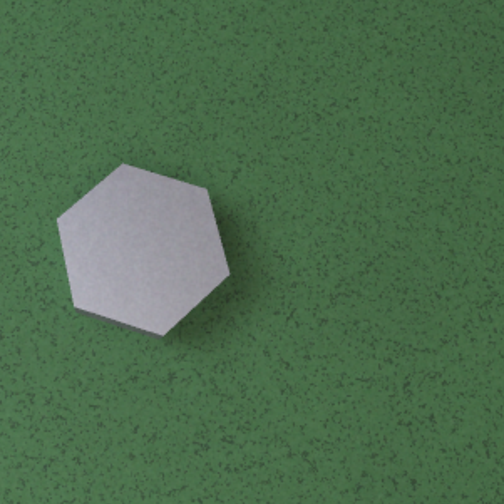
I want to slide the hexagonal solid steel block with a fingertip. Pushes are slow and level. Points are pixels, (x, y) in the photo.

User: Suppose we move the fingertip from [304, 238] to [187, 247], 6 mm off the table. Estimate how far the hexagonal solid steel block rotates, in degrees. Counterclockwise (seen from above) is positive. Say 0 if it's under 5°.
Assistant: 0
